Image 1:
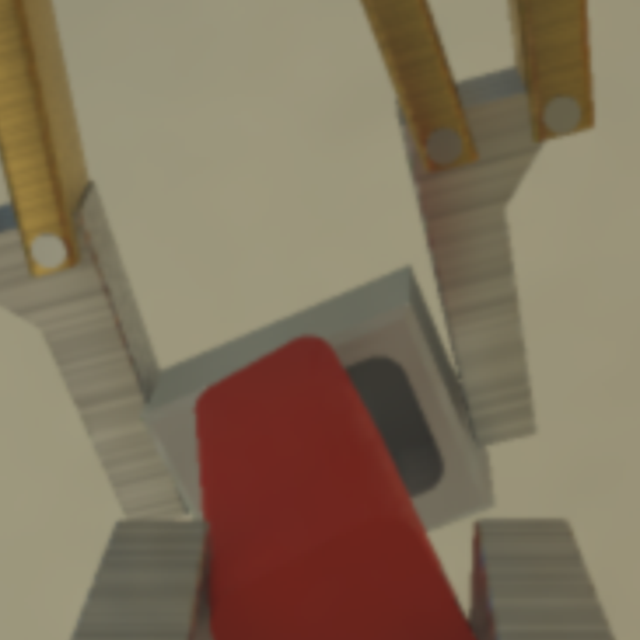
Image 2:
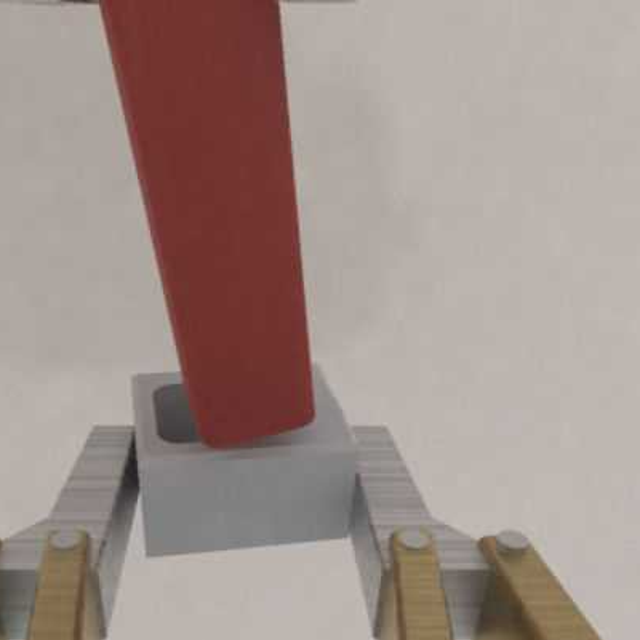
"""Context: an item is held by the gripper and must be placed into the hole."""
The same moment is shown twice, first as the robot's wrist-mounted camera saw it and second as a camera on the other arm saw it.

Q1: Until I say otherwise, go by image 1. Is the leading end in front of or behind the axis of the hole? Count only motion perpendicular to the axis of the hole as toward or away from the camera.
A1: in front
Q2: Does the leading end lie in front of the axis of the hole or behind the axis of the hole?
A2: in front
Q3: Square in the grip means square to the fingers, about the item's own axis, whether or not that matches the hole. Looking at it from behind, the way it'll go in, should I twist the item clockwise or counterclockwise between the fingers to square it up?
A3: clockwise
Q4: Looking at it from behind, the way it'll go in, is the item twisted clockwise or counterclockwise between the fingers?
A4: counterclockwise
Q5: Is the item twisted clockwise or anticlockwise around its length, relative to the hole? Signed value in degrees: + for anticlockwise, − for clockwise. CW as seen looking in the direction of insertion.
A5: 4
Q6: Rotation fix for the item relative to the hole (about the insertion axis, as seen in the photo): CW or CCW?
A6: CW
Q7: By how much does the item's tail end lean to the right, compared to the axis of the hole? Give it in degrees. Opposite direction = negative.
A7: 8
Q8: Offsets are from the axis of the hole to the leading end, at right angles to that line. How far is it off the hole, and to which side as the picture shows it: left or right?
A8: 9 mm to the left
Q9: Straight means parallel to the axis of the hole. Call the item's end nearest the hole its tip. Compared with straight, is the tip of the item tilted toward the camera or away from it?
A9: The tip is tilted 5° away from the camera.
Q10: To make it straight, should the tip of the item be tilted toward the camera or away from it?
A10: The tip should be tilted 5° toward the camera.
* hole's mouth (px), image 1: [354, 444]
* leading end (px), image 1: [289, 428]
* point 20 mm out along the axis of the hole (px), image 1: [348, 497]
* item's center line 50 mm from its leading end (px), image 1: [325, 556]
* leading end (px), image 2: [249, 406]
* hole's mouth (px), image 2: [209, 409]
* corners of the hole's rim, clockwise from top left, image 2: [151, 385], [254, 378], [274, 436], [158, 445]
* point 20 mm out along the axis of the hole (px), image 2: [208, 311]
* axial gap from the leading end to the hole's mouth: 4 mm
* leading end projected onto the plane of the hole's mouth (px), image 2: [248, 427]
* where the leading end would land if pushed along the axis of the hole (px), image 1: [291, 417]
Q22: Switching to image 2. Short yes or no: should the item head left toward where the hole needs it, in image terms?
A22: Yes
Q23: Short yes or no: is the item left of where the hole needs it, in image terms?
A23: No
